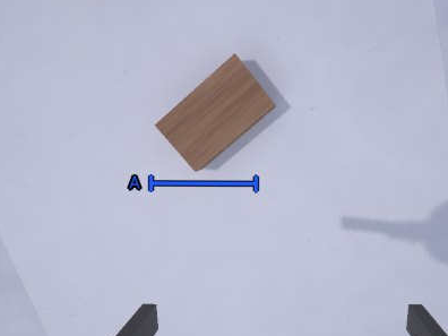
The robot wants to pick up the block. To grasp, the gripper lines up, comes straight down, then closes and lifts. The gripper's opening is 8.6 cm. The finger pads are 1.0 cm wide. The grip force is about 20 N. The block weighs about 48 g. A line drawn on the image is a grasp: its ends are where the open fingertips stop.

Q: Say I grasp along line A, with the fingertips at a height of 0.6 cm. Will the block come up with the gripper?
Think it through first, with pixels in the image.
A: Open fingertips: (151, 183) and (256, 183)
Way in: clear.
Between the pads: nothing. They close 0.6 cm to the side of it.
Answer: No
